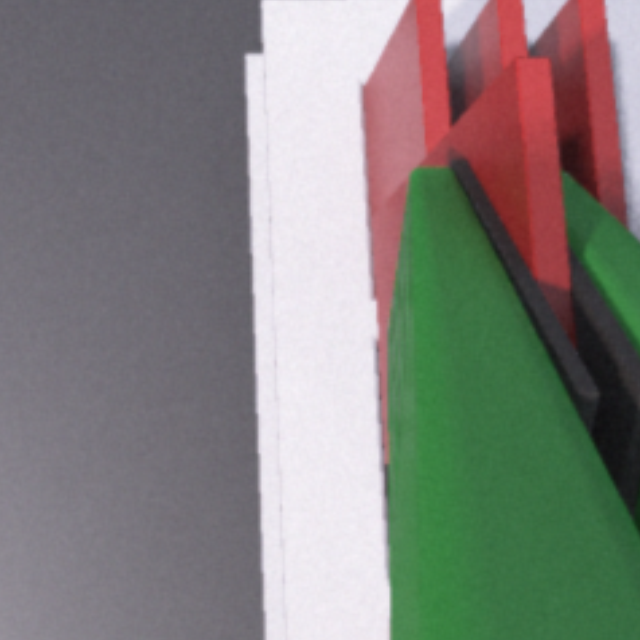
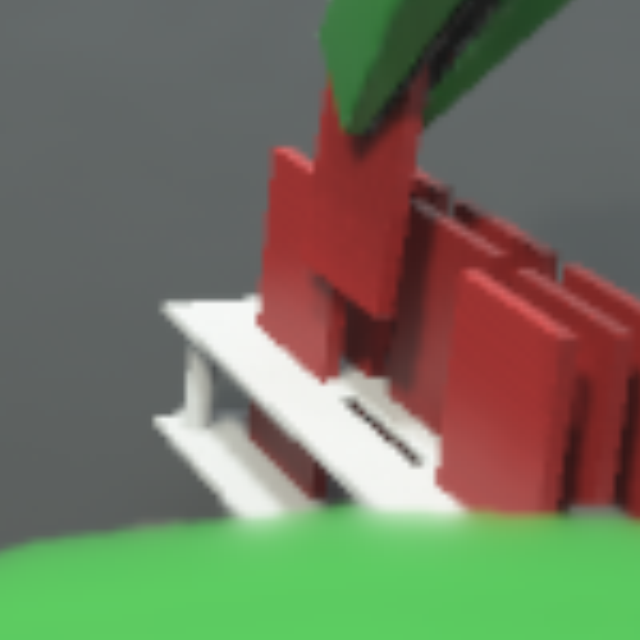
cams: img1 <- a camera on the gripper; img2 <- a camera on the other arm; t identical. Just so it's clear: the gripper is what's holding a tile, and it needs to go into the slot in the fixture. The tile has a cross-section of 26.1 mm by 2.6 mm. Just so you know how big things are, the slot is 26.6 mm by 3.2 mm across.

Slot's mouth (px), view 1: (397, 454)
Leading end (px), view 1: (390, 338)
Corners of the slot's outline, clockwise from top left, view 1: (377, 338), (405, 338), (419, 575), (390, 575)
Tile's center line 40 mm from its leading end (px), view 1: (508, 251)
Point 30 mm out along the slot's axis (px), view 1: (459, 421)
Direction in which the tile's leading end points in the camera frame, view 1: [0.01, 0.28, 0.96]
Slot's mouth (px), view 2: (384, 426)
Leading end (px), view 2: (344, 289)
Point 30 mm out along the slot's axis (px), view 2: (405, 227)
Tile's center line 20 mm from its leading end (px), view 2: (363, 157)
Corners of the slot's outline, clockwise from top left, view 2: (335, 393), (354, 391), (436, 462), (416, 464)
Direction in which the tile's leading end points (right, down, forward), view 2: [-0.14, 0.97, 0.18]
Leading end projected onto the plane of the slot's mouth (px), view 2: (332, 402)
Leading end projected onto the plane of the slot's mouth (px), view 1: (361, 365)

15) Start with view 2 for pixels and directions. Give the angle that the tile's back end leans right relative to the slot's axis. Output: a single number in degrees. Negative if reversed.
2

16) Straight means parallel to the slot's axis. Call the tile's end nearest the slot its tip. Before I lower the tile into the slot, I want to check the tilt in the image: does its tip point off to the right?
No

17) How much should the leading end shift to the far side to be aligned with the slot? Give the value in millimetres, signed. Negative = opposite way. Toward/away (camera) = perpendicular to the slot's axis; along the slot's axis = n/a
-7.3

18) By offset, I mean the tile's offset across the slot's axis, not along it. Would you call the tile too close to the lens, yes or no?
No

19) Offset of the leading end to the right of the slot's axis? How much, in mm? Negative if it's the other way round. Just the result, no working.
-7.9

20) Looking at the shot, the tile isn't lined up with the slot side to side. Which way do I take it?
Right
